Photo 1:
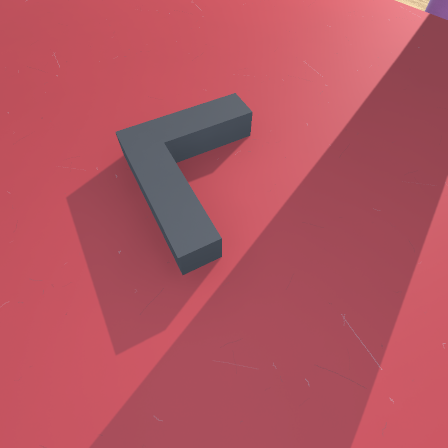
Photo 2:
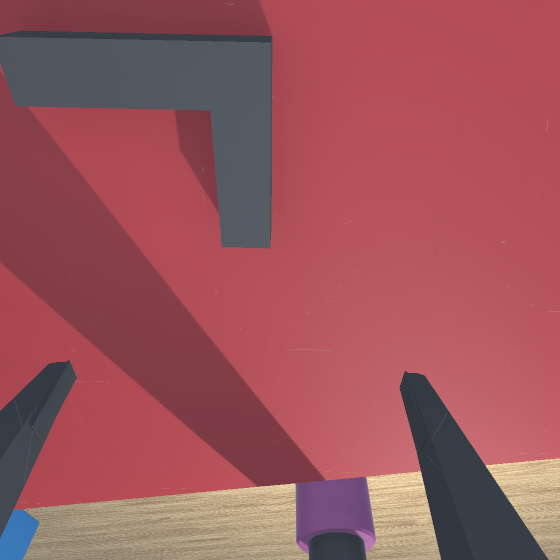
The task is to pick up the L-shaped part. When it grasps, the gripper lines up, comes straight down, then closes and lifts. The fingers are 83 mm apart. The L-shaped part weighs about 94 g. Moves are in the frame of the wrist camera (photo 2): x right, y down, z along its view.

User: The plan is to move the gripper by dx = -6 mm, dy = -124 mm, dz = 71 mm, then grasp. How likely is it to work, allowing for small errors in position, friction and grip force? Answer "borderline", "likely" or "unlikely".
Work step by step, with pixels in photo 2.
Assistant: Open fingertips: (145, 43) and (338, 49)
Their height above the table: 7 mm
Way in: a finger hits the L-shaped part at (135, 57).
Answer: unlikely
